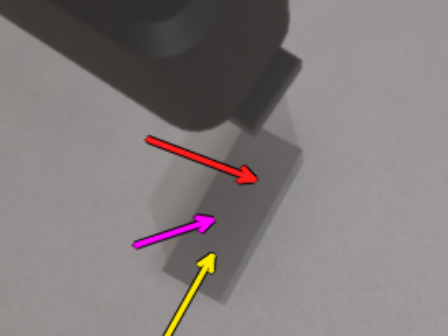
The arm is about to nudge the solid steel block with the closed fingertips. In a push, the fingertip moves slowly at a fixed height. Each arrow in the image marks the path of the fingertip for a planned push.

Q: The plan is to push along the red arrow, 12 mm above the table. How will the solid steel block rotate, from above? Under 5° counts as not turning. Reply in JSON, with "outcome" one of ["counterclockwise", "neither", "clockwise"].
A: {"outcome": "clockwise"}
